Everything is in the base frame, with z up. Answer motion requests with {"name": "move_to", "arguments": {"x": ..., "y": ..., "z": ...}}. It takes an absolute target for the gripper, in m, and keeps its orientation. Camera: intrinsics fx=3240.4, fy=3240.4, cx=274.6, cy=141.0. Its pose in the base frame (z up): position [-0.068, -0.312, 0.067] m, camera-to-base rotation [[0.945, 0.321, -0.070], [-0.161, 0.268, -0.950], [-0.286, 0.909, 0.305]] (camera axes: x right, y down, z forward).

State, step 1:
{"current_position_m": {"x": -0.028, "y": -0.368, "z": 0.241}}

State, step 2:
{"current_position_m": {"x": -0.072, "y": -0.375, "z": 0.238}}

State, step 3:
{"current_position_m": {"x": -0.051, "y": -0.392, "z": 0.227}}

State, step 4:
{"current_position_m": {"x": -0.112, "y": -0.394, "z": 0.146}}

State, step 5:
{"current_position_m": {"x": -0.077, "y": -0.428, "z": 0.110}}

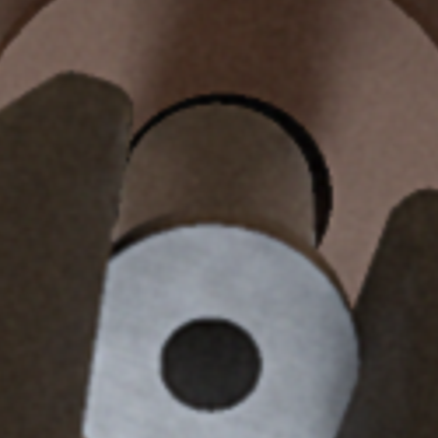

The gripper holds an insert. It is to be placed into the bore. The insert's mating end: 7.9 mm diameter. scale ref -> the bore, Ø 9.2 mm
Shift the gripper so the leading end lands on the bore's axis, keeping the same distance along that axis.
{"name": "move_to", "arguments": {"x": -0.077, "y": -0.428, "z": 0.110}}

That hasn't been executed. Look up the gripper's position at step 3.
{"x": -0.051, "y": -0.392, "z": 0.227}
